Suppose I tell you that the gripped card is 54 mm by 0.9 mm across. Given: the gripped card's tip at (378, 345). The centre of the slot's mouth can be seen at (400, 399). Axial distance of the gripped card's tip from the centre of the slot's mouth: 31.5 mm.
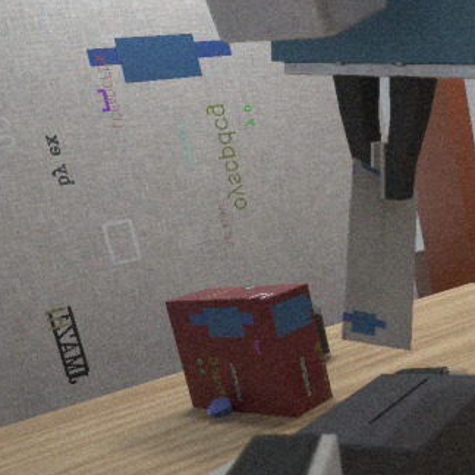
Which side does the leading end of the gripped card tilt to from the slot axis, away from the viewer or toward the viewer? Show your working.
If it were straight, the gripped card would be seen about 75° from end-on
It's seen about 95° from end-on
Its back end leans 95 - 75 = 20° away from the viewer, so its leading end points toward the viewer
Final answer: Toward
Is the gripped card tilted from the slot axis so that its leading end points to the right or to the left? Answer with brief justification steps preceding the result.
Leading end at (378, 345)
50 mm back along its center line: (383, 244)
If it were straight, that would be at (357, 243)
The difference has a component of 26.0 px to the right
At about 2.09 px/mm, that's 26.0 / 2.09 = 12.4 mm
Its back end leans asin(12.4 / 50) = 14° that way, so its leading end points to the left
Final answer: Left
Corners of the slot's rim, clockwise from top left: (368, 422), (425, 378), (428, 378), (371, 423)
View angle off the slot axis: 70°
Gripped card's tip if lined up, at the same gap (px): (388, 339)
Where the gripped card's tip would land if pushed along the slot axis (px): (391, 406)
